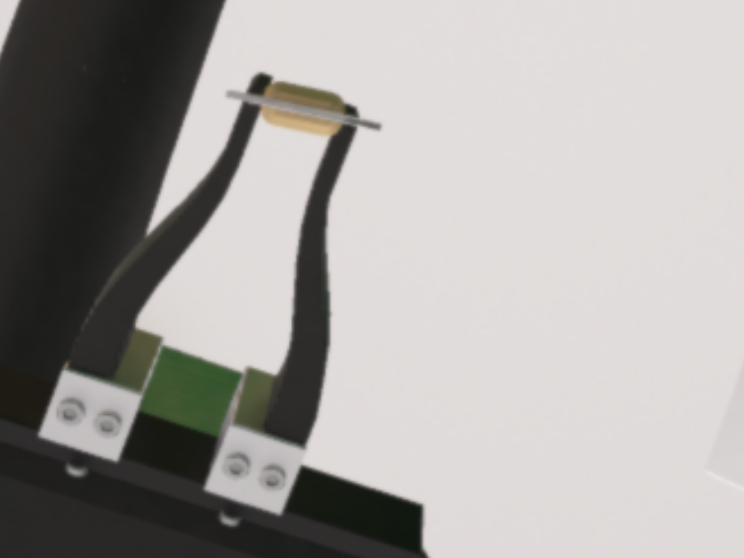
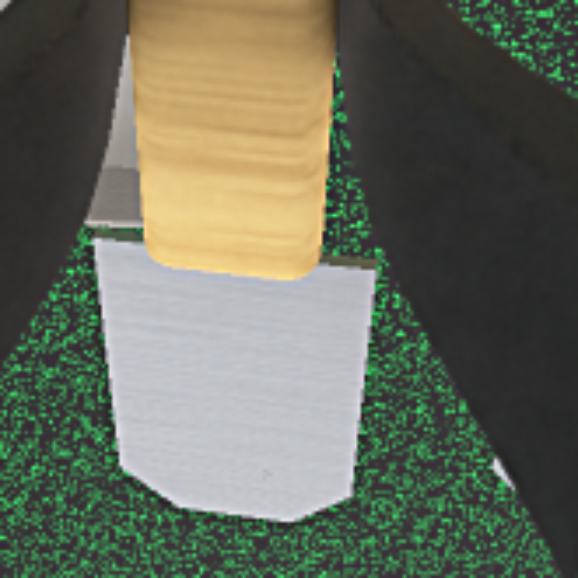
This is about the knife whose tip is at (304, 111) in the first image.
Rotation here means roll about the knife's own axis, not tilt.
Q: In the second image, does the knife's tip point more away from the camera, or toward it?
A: away

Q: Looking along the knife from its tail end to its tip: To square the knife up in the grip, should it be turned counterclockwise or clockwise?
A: counterclockwise
